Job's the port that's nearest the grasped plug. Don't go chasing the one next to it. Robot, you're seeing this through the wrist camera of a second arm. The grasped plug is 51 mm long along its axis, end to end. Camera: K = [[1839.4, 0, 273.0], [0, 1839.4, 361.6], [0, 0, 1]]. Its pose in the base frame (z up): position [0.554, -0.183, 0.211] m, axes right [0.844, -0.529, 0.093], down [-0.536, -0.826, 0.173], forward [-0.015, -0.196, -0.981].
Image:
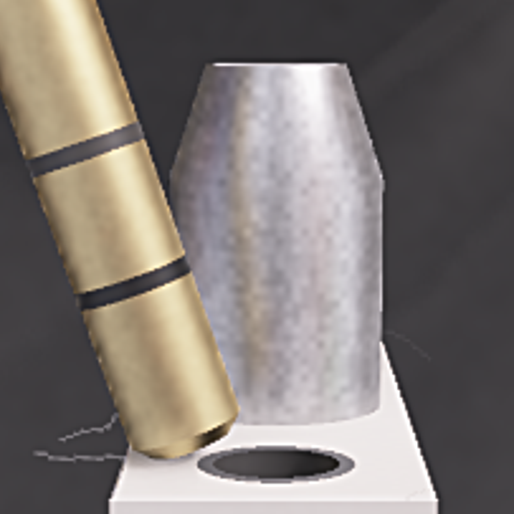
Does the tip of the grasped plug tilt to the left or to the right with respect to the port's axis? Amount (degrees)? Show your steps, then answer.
Tip at [191, 444]
20 mm back along its center line: [65, 95]
If it were straight, that would be at [188, 75]
The difference has a component of 122.9 px to the left
At about 18.92 px/mm, that's 122.9 / 18.92 = 6.5 mm
Its tail end leans asin(6.5 / 20) = 19° that way, so its tip points to the right
Answer: 19° right
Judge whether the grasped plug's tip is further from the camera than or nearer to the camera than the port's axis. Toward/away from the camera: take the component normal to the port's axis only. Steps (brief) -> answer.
Tip at [191, 444], port at [276, 464]
Gap along the axis ≈ 0.9 mm
Pushed straight in, it lands at [191, 460]
Its miss has a component of 4.4 px further from the camera
Scale that way ≈ 4.23 px/mm
Offset = 4.4 / 4.23 = 1.0 mm
Answer: Further
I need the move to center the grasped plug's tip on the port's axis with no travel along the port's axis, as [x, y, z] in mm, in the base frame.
[3.9, -2.4, 1.4]
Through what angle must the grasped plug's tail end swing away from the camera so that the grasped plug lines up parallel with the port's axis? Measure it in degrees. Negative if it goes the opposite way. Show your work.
If it were straight, the grasped plug would be seen about 77° from end-on
It's seen about 79° from end-on
Its tail end leans 79 - 77 = 2° further from the camera, so its tip points nearer to the camera
Answer: -2
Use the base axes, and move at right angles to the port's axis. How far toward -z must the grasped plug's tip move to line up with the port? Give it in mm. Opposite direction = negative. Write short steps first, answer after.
Move to the right ≈ 4.6 mm, along [0.85, -0.53, 0.07]
Move further from the camera ≈ -1.1 mm, along [0.06, -0.03, -1.00]
z: 4.6 × 0.07 + -1.1 × -1.0 = 1.4 mm
Answer: -1.4
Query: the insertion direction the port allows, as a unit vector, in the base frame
[-0.53, -0.85, 0.00]
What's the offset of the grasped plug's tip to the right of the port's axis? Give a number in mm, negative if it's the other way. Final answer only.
-4.6
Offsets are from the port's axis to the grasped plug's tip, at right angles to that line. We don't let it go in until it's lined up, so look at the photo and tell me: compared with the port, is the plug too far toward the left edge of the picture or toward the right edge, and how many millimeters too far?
Toward the left edge, 4.6 mm
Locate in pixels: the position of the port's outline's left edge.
[212, 464]
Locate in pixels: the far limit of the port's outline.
[274, 449]
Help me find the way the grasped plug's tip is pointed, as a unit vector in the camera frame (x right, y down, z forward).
[0.33, 0.93, 0.16]
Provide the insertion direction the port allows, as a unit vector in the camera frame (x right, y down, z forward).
[0.00, 0.98, 0.18]
